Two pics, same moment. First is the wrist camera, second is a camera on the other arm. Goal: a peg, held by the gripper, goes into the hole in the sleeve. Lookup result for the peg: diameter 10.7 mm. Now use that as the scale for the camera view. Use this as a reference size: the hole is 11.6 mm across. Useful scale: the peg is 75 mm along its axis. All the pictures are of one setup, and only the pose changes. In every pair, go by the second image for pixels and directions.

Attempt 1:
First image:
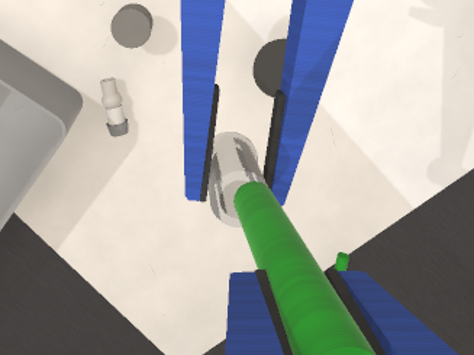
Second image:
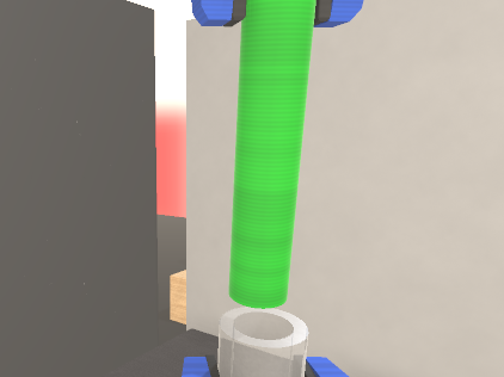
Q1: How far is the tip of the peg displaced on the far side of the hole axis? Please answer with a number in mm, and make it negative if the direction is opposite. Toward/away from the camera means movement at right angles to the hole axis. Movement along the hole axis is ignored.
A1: -4

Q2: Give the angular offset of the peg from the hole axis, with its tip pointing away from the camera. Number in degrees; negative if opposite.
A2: 4

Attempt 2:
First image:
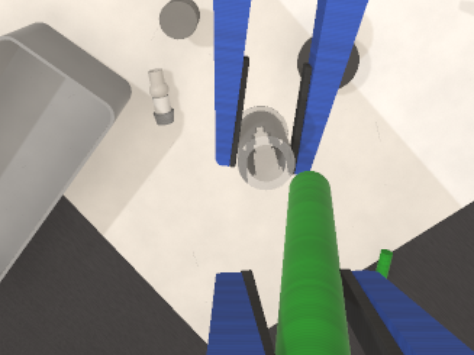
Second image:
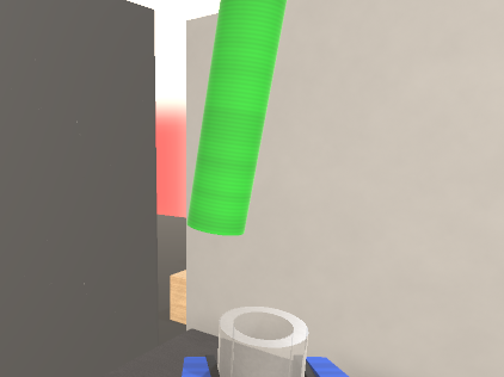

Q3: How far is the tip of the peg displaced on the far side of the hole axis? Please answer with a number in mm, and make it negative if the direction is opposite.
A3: -3

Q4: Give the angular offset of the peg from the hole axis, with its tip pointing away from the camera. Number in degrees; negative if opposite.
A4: -2

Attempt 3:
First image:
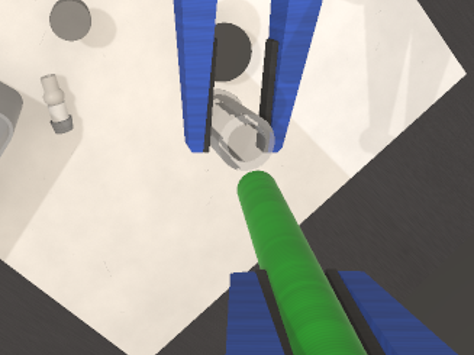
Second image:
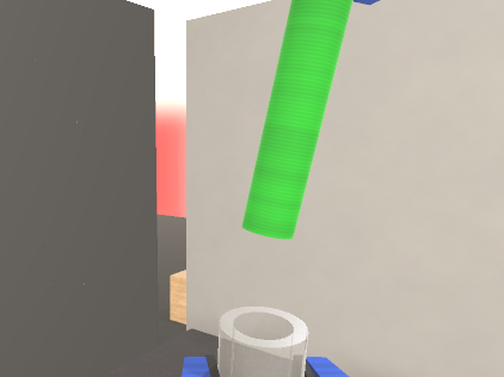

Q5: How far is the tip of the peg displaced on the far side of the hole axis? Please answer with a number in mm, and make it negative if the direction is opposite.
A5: 8

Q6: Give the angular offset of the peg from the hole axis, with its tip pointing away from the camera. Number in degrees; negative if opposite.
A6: -4
